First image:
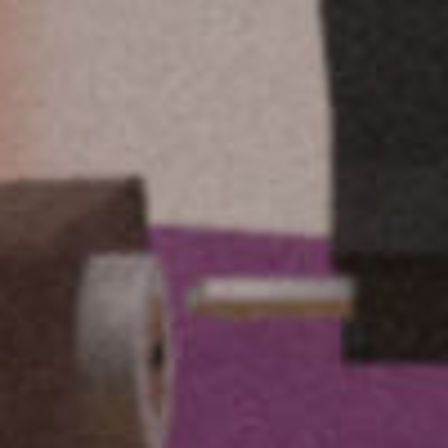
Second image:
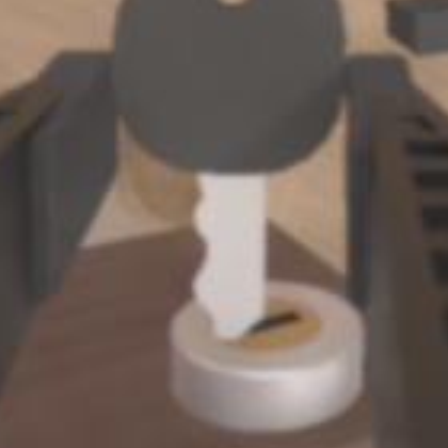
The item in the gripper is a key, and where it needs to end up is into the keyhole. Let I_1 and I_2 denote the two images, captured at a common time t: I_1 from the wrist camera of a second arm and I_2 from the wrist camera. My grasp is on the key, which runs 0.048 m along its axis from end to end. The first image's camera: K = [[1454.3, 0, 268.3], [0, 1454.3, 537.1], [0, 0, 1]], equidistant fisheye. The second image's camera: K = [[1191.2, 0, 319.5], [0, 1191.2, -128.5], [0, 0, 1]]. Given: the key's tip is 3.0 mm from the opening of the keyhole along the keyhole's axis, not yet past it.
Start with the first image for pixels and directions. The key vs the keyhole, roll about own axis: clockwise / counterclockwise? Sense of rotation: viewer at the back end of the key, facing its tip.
Clockwise
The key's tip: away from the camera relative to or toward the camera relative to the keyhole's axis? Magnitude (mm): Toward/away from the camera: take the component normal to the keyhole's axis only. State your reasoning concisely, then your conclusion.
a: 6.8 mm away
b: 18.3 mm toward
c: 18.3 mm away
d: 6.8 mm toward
The first image: tip at [188, 301], keyhole at [156, 356]
The second image: tip at [227, 333], keyhole at [267, 323]
Let g be the gap along the axis, d the offset away from the first image's camera, and s the offset downward in the first image
s ≈ -6.7 mm
In the first image it looks 4.0 mm out along the axis: 0.99 g + 0.16 d = 4.0
In the second image it looks -4.9 mm across the axis (right is positive): -0.97 d - 0.26 s = -4.9
Solving: g = 2.9 mm, d = 6.8 mm
Answer: a
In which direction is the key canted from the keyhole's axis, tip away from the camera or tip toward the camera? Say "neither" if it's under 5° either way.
neither
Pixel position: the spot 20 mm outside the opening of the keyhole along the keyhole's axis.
[320, 354]
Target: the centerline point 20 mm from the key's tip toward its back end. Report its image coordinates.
[346, 300]
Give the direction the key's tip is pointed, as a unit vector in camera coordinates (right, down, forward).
[-1.00, -0.01, 0.09]
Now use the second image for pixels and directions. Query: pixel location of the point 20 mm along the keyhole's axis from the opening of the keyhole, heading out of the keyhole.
[268, 174]
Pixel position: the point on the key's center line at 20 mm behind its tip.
[229, 175]
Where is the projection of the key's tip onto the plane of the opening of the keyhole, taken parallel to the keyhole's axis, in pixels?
[227, 356]
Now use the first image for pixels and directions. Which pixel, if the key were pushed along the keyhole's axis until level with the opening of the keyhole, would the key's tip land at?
[164, 302]
